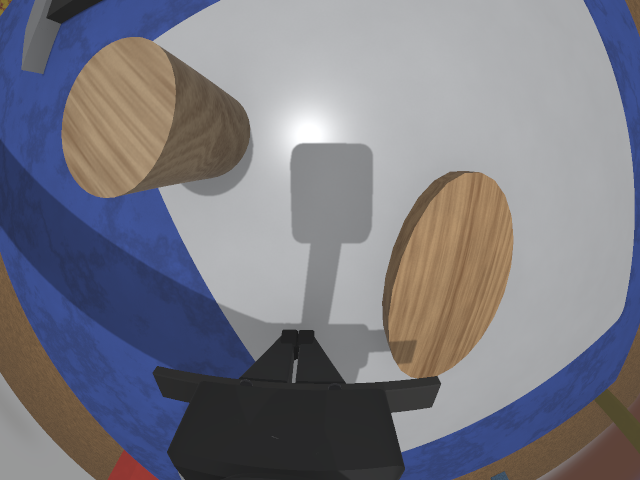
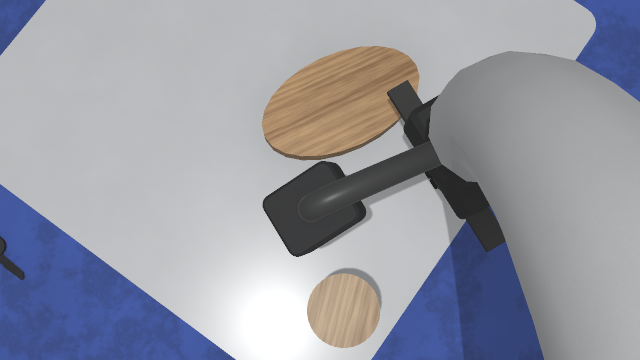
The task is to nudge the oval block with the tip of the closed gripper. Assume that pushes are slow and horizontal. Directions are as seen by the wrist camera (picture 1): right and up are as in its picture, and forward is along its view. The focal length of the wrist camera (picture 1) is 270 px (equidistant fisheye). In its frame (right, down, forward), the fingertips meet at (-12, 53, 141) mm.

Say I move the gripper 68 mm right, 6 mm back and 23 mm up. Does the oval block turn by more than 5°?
No

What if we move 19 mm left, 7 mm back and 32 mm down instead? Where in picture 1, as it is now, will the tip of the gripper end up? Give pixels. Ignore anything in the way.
(264, 390)
